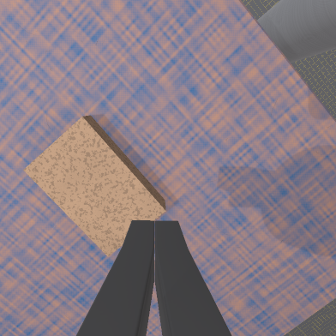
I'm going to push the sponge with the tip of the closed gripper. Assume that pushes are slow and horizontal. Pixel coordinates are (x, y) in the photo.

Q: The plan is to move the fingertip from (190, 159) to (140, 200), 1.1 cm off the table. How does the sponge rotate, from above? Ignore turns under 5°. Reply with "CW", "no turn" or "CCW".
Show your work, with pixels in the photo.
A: In the photo, it goes mostly left.
The center of mass is at (99, 186).
The push's line passes below the center of mass.
Pushing left, below the center of mass, turns it clockwise.
Answer: CW
